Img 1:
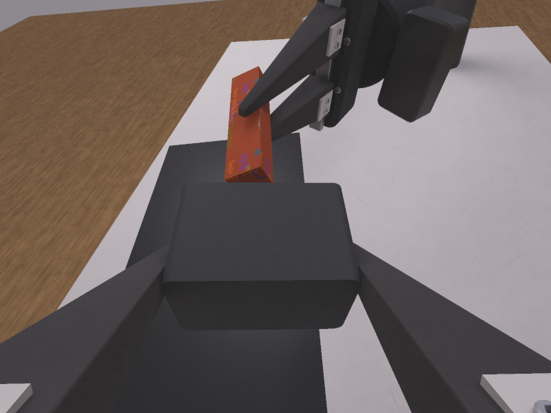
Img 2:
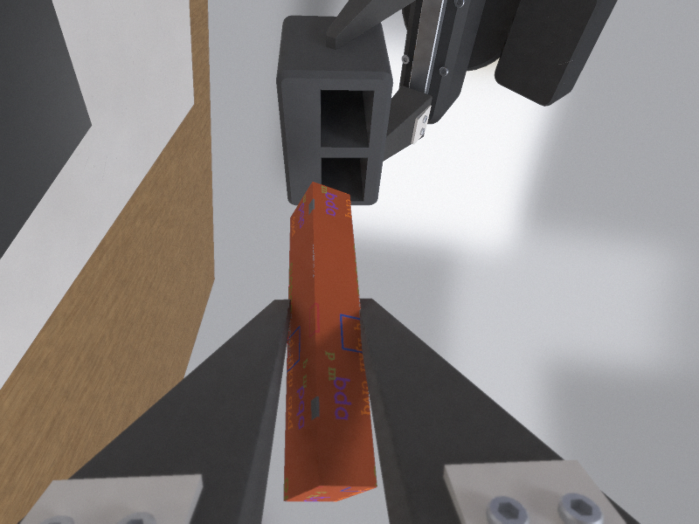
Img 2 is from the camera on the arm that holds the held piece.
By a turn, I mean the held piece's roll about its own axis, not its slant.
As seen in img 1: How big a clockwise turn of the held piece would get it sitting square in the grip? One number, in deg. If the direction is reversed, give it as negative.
+26
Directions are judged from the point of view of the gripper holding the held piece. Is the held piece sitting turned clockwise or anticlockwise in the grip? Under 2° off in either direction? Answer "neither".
clockwise
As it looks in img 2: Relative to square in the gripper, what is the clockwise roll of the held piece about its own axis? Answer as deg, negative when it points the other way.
+26
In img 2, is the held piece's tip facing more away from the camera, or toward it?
away
